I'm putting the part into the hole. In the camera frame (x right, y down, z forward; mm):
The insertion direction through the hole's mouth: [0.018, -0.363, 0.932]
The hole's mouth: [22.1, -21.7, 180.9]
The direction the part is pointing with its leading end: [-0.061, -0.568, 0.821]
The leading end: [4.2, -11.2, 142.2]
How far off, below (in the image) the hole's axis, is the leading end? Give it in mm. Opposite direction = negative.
-4.3
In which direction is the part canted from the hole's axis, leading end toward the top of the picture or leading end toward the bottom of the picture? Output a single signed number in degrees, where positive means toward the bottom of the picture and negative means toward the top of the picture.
-13
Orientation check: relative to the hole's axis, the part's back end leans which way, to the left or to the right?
right
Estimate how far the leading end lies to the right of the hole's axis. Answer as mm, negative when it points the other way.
-17.2
